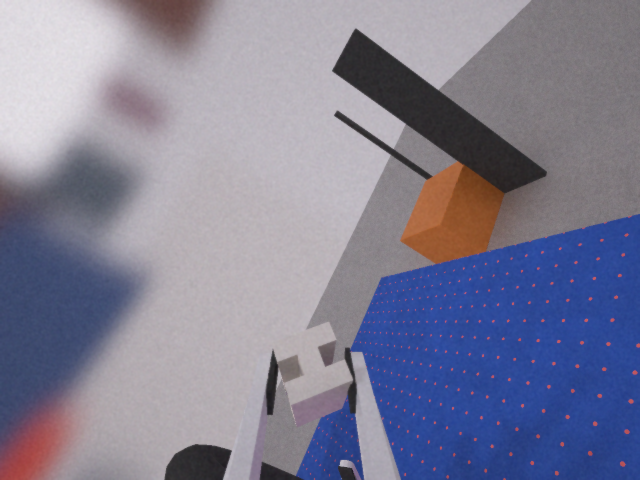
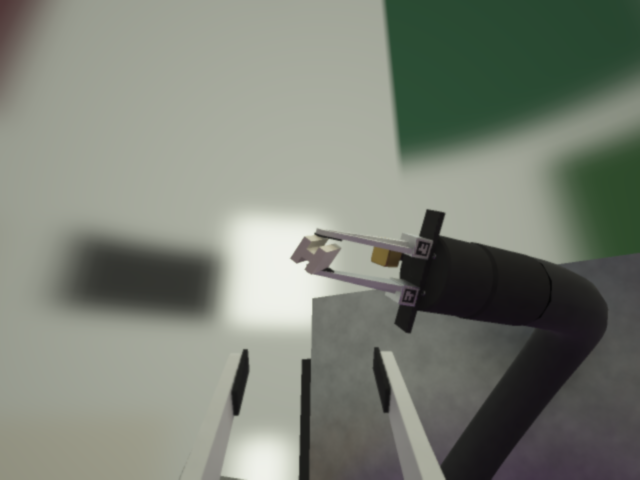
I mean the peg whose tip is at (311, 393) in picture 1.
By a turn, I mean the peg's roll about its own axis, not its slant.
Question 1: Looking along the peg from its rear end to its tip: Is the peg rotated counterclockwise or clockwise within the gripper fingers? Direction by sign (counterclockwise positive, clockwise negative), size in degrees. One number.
20
